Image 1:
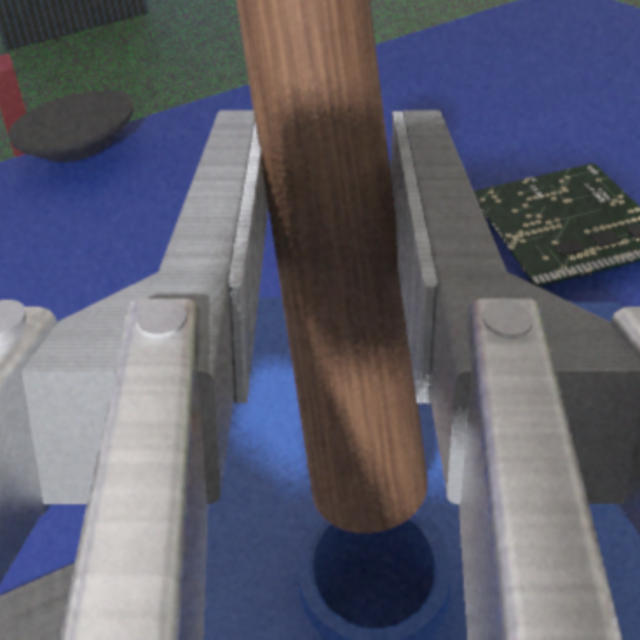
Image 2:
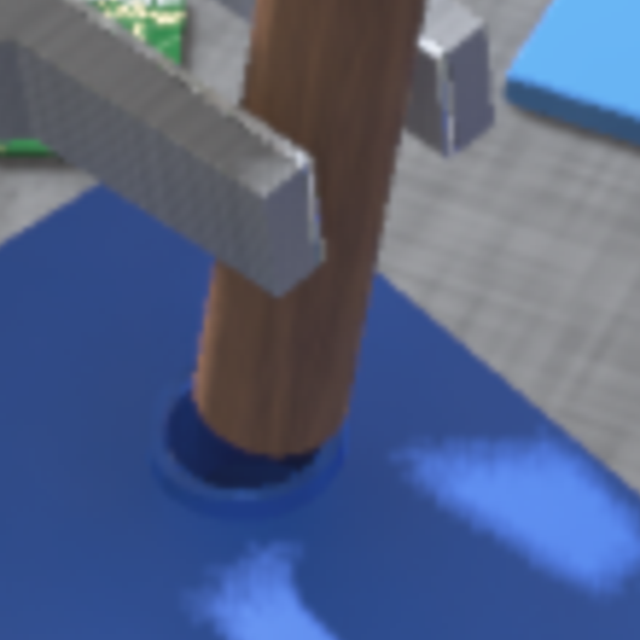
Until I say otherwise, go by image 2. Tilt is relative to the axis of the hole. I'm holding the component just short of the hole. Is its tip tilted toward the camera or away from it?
Away from the camera.
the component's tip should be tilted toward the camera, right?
yes
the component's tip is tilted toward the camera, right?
no
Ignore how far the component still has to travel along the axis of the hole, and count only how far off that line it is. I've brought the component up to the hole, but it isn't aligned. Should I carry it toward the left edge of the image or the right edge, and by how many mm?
The left edge, 3.4 mm
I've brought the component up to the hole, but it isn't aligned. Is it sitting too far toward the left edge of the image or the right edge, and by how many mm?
The right edge, 3.4 mm
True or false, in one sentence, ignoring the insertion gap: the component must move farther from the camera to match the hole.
True, it must move farther from the camera.
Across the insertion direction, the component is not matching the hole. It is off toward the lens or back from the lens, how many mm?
Toward the lens, 3.9 mm.
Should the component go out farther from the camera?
Yes
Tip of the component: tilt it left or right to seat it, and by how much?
Right by 9.1°
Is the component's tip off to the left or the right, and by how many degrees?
The left, 9.1°
